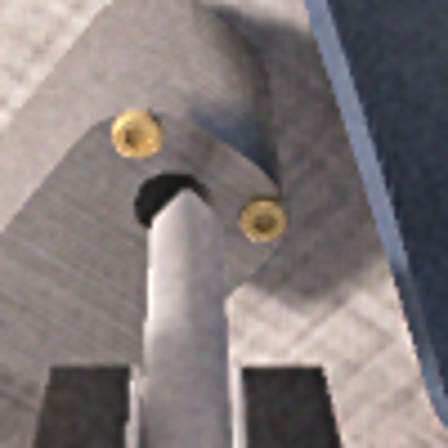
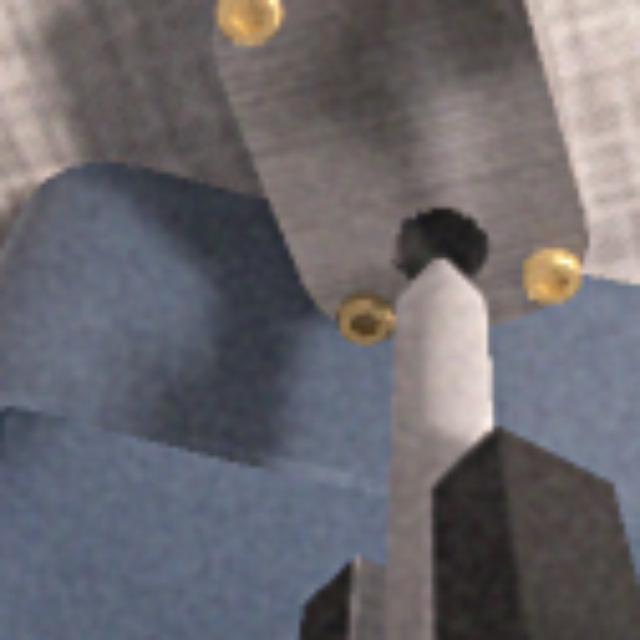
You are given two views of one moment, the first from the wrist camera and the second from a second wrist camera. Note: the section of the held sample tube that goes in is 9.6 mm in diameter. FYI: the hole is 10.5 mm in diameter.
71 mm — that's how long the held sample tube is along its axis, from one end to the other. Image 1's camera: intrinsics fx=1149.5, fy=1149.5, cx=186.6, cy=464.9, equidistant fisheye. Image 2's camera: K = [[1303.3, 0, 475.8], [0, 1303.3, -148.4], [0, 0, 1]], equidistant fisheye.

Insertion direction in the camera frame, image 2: [-0.03, -0.29, 0.96]
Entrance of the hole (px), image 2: (439, 249)
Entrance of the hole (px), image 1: (173, 206)
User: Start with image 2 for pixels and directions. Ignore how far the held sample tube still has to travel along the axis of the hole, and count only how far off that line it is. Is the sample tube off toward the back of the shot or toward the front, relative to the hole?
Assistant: Toward the back
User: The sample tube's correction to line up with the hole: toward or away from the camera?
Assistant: Toward
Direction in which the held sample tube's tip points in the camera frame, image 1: [0.00, -0.73, 0.69]
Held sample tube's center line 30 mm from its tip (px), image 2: (442, 449)
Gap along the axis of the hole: 0 mm
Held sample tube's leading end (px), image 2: (440, 267)
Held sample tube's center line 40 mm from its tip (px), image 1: (187, 396)
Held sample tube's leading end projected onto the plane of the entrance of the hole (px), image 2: (440, 266)
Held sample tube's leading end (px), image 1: (187, 197)
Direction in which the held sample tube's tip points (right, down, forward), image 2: [-0.03, -0.29, 0.96]
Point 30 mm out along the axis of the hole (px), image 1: (171, 347)
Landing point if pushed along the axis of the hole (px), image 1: (187, 197)
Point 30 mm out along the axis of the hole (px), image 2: (441, 429)
